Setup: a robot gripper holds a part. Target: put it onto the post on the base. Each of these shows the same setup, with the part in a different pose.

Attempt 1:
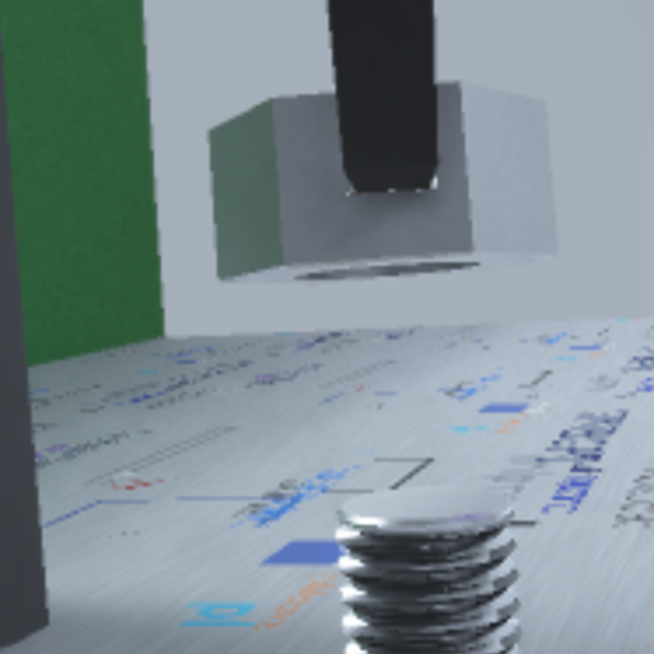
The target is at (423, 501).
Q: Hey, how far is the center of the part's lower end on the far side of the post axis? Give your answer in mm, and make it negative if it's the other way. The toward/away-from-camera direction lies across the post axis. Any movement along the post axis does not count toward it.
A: 0.0
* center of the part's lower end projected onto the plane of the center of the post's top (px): (401, 503)
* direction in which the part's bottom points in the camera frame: [0.07, 0.99, -0.08]

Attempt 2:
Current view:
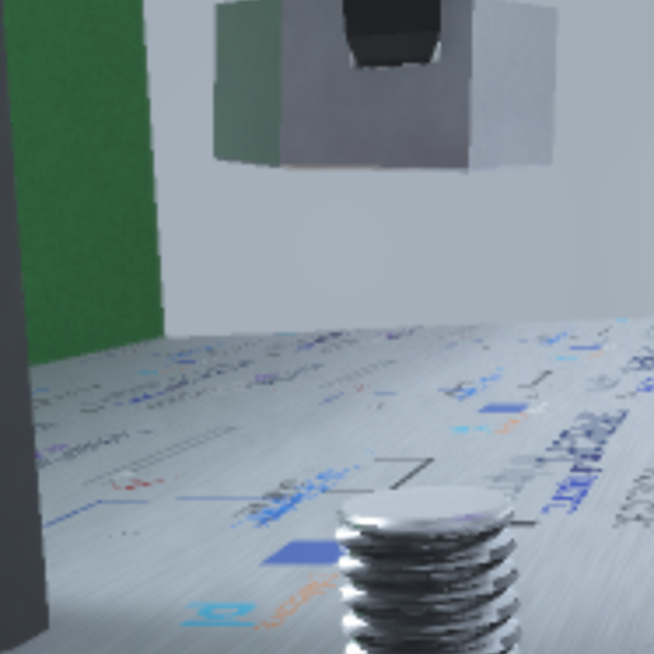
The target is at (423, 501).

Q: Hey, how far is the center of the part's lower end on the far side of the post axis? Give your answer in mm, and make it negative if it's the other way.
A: 1.1
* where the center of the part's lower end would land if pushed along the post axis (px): (403, 500)
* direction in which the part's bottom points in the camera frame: [-0.02, 0.99, 0.10]

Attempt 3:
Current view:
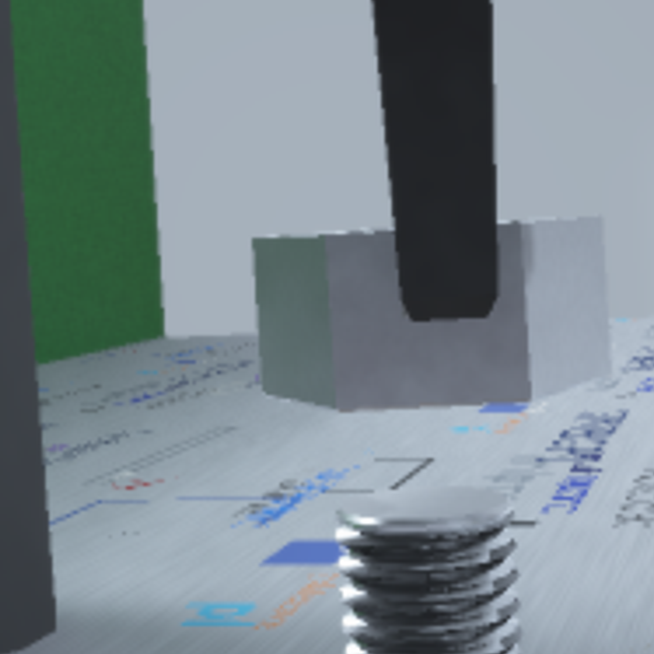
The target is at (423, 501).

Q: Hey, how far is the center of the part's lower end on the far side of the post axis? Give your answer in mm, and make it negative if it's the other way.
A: -2.7
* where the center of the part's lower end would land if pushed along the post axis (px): (443, 507)
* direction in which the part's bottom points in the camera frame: [0.06, 1.00, 0.02]

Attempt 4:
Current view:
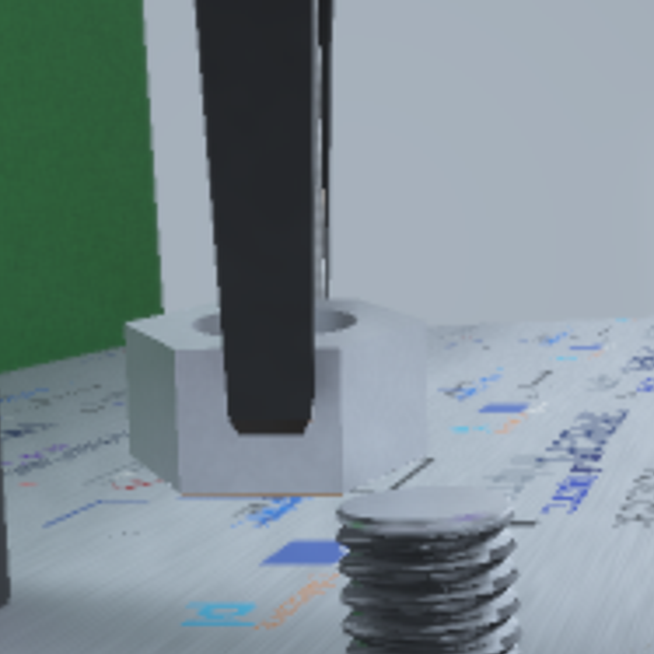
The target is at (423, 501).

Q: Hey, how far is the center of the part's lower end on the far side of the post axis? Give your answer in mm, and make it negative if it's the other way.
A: 17.4
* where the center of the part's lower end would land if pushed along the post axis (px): (279, 476)
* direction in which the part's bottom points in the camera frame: [0.02, 0.99, 0.13]

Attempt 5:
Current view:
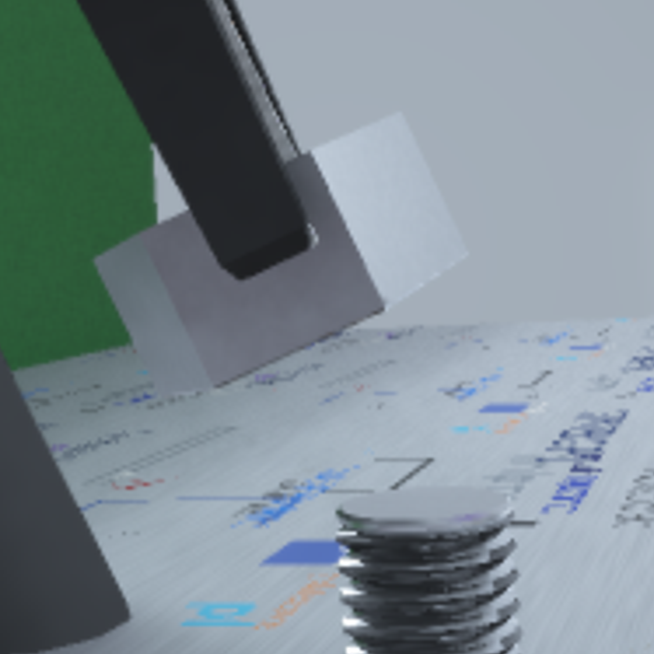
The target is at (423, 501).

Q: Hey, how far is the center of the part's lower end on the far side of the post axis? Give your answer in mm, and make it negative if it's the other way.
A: -0.5
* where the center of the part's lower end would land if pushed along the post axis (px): (325, 509)
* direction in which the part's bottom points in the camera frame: [0.43, 0.90, 0.05]

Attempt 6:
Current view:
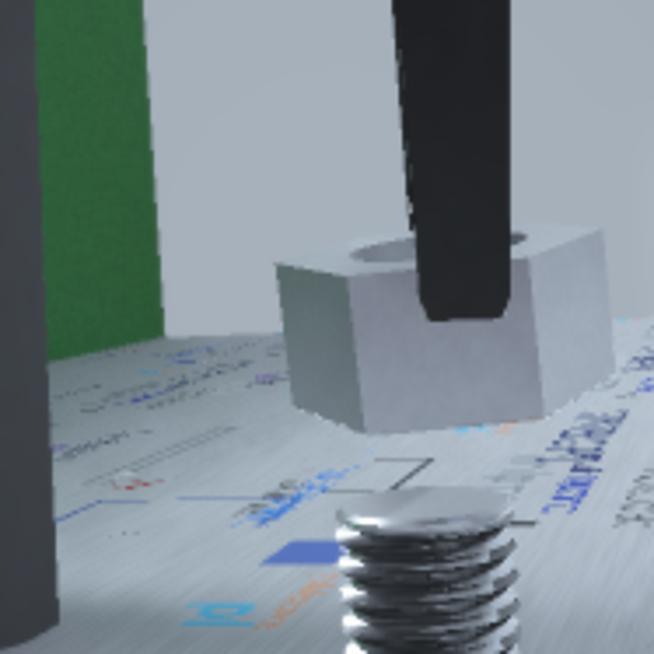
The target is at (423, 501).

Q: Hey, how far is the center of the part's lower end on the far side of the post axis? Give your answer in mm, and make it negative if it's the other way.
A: 6.8
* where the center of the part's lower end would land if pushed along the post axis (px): (459, 485)
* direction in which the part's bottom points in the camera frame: [0.12, 0.99, 0.13]

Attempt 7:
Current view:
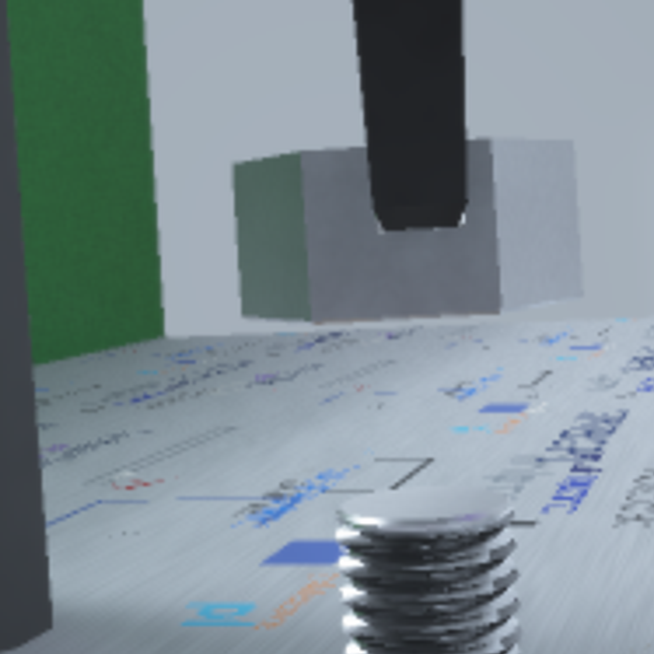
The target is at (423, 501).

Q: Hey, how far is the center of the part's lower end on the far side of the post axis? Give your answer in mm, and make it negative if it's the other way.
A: 0.0
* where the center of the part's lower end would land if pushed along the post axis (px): (423, 501)
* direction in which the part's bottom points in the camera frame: [0.06, 1.00, 0.02]

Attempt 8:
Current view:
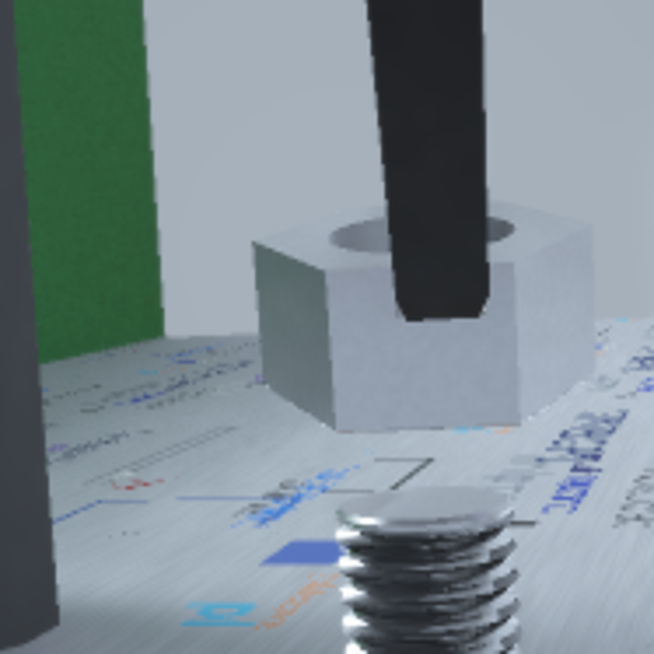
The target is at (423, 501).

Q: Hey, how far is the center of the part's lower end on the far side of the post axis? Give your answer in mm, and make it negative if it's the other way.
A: 3.6
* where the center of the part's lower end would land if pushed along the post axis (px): (436, 493)
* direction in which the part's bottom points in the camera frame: [0.06, 0.97, 0.22]
